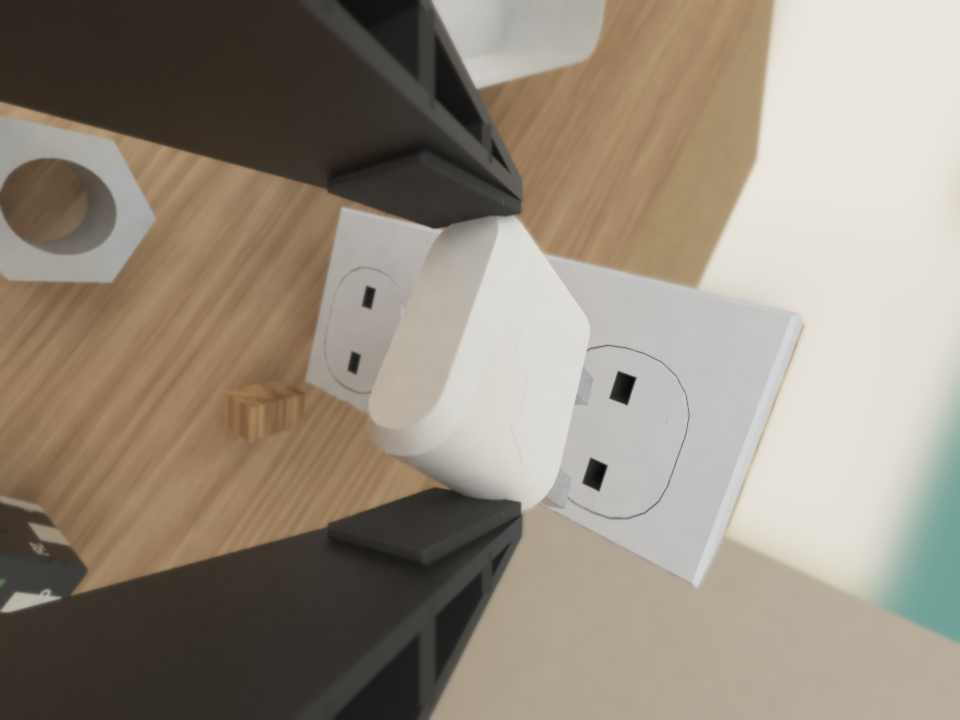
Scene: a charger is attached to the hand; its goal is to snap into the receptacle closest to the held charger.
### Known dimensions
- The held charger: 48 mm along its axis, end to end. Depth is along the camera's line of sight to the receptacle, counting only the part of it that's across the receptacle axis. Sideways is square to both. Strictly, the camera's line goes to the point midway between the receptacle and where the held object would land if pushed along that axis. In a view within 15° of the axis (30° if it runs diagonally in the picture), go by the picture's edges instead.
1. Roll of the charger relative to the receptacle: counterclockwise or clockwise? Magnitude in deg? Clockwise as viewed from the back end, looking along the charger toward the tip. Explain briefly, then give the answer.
Across its tip, its midline runs from (556, 508) to (585, 379)
Matched to the receptacle, that would run from (538, 501) to (604, 382)
So it's rolled about 18° counterclockwise
=> Counterclockwise, 18 degrees
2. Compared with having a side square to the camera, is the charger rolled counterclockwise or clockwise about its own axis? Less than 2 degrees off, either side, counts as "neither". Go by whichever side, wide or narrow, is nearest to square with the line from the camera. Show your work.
Across its tip, its midline runs from (556, 508) to (585, 379)
Square to the camera, that would run from (524, 490) to (619, 390)
So it's rolled about 35° counterclockwise
=> Counterclockwise
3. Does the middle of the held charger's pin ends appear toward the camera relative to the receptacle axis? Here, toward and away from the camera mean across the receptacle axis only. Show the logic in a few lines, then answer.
Tip at (572, 440), receptacle at (608, 431)
Gap along the axis ≈ 19.1 mm
Pushed straight in, it lands at (603, 429)
Its miss has a component of 3.7 px away from the camera
Scale that way ≈ 4.01 px/mm
Offset = 3.7 / 4.01 = 0.9 mm
=> No
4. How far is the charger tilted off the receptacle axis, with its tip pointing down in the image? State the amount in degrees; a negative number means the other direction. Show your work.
Tip at (572, 440)
30 mm back along its center line: (499, 371)
If it were straight, that would be at (496, 466)
The difference has a component of 89.3 px up in the image
At about 6.23 px/mm, that's 89.3 / 6.23 = 14.3 mm
Its back end leans asin(14.3 / 30) = 28° that way, so its tip points down in the image
=> 28
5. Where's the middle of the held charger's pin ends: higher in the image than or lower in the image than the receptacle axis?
Higher
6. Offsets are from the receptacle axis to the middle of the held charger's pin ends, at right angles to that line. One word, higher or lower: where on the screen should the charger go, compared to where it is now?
lower
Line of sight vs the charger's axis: 32 degrees
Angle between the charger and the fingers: 30 degrees
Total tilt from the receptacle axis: 30 degrees
